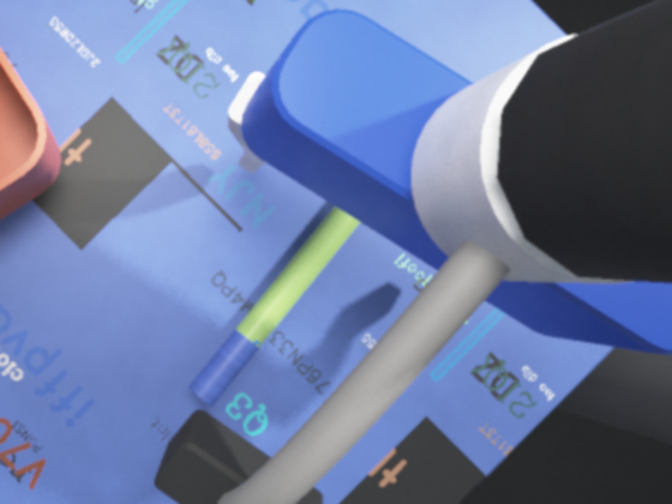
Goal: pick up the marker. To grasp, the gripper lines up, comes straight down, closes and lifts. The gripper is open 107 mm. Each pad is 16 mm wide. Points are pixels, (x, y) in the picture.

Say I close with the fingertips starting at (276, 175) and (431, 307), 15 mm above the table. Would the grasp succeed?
No
